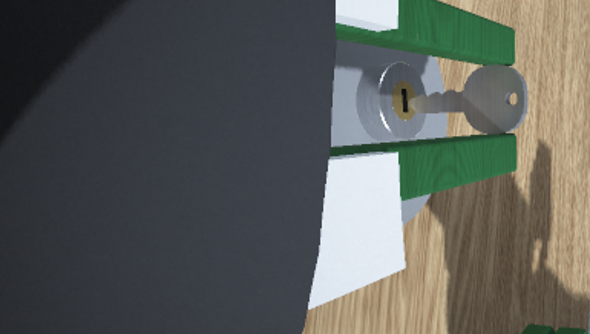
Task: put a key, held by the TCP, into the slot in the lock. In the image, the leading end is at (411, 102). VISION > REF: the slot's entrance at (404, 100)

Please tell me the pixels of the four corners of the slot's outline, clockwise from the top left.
(401, 88), (406, 88), (408, 112), (403, 113)

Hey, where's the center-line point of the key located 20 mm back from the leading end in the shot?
(462, 100)

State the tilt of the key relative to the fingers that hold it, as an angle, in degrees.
90

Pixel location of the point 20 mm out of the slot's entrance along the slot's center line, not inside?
(454, 94)

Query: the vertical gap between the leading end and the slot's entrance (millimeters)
2

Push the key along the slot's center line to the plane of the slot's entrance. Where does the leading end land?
(406, 103)

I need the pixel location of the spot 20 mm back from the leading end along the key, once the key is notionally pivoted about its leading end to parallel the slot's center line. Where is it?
(462, 96)

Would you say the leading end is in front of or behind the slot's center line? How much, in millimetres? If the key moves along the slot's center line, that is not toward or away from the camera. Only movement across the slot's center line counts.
1 mm behind

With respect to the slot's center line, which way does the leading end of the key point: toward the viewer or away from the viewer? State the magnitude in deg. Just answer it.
0 degrees

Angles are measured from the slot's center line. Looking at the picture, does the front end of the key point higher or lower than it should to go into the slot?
higher

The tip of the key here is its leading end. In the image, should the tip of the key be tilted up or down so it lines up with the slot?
down

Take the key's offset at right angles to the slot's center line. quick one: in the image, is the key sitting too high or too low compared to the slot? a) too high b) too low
b

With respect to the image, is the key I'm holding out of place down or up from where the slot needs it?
down

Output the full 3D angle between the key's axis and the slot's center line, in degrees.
4
